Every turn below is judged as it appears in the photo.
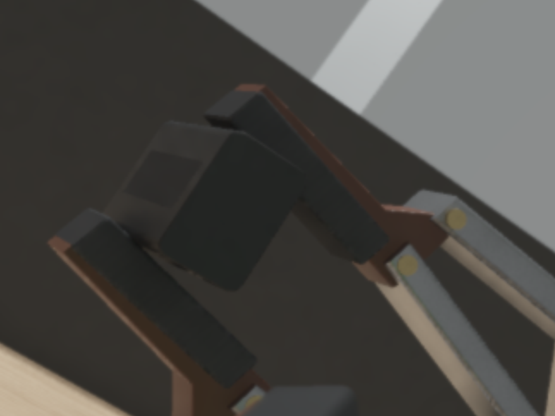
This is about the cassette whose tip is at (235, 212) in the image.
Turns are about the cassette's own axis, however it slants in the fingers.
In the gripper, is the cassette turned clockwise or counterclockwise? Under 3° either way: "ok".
counterclockwise
